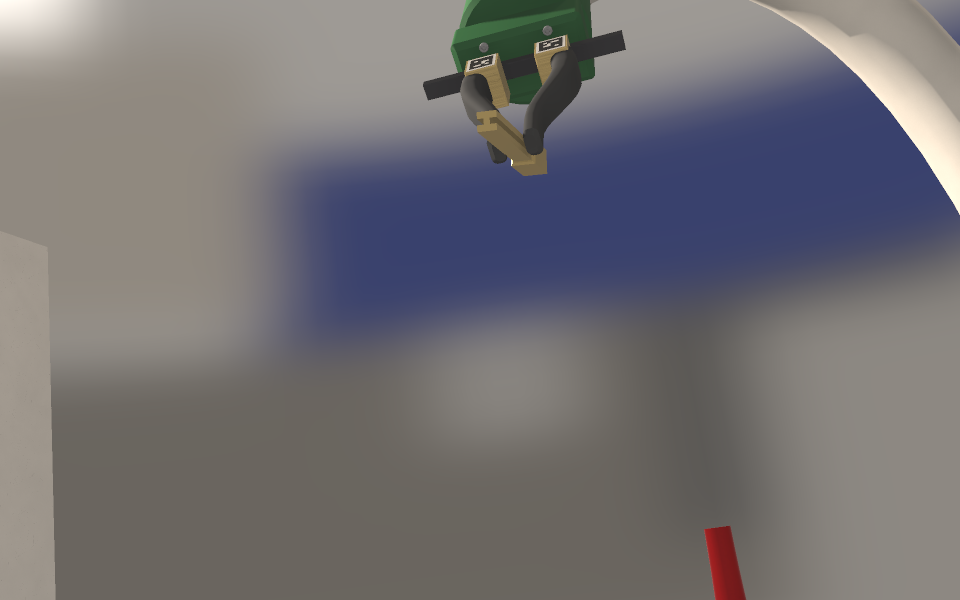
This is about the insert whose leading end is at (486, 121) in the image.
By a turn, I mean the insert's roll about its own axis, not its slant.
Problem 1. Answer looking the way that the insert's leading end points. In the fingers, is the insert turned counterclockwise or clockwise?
counterclockwise
